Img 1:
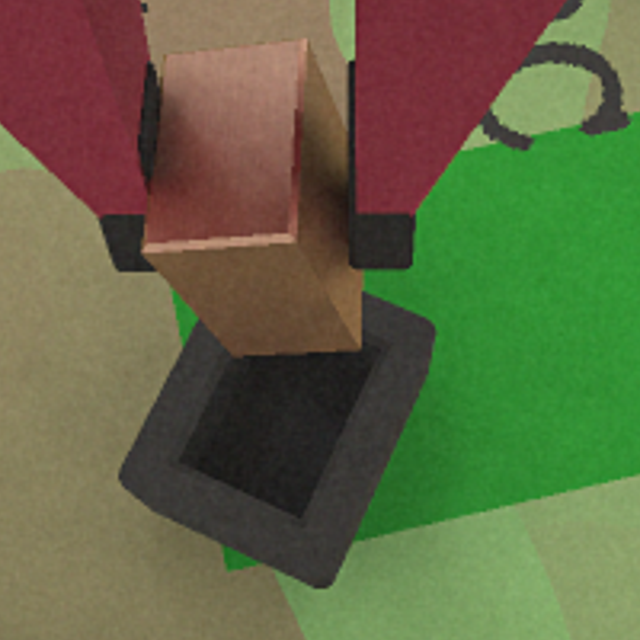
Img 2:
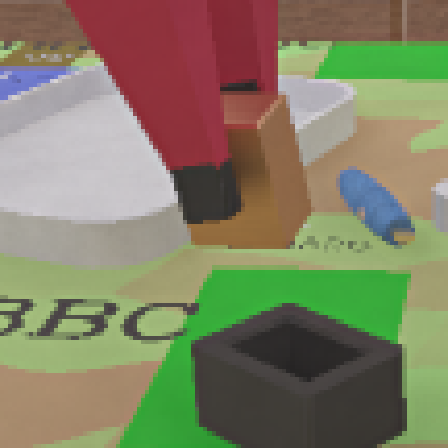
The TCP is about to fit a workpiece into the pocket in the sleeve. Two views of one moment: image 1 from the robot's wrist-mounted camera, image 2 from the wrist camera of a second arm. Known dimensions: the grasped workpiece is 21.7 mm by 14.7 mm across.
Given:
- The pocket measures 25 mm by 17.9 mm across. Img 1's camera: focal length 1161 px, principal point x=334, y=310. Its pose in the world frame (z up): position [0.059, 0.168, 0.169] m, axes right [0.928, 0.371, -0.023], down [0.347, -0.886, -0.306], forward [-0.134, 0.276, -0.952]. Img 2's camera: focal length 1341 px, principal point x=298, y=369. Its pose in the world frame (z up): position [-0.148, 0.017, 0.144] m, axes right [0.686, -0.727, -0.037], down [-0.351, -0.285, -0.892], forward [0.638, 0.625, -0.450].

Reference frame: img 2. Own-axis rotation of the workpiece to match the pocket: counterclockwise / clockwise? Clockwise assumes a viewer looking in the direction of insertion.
Clockwise
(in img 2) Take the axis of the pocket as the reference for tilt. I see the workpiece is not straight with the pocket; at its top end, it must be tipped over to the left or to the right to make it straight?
It must be tipped to the right.
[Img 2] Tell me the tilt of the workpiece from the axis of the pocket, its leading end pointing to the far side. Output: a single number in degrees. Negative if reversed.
9
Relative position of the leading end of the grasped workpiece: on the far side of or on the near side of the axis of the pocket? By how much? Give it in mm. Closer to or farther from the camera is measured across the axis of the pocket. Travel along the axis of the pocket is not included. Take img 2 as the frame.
Far side, 7.8 mm
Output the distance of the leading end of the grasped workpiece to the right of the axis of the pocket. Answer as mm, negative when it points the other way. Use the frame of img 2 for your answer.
-8.0
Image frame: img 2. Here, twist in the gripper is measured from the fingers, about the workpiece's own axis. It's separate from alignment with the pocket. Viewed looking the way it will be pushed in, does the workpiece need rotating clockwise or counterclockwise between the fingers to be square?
counterclockwise
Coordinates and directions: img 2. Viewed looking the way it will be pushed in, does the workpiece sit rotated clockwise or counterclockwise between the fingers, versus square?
clockwise
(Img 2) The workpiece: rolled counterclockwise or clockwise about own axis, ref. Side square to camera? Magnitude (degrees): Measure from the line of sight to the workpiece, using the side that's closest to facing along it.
Clockwise, 30 degrees
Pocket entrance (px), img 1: x=280, y=402
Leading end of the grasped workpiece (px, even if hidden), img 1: x=301, y=266
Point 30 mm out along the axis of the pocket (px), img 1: x=261, y=337
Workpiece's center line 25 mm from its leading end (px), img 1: x=235, y=157
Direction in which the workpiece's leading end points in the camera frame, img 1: [0.23, 0.38, 0.89]
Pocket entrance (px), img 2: x=296, y=346
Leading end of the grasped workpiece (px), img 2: x=253, y=230
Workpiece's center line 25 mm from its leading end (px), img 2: x=226, y=123
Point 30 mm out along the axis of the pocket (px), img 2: x=291, y=212
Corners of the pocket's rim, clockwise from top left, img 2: x=226, y=342, x=287, y=316, x=368, y=349, x=307, y=378
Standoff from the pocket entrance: 23.6 mm
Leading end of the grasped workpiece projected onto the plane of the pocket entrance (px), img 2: x=259, y=332
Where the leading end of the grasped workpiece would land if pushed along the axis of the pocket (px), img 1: x=310, y=326
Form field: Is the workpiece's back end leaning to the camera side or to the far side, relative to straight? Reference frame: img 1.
The back end leans 8° to the far side.
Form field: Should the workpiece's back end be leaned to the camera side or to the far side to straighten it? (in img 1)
The back end should be leaned 8° to the camera side.
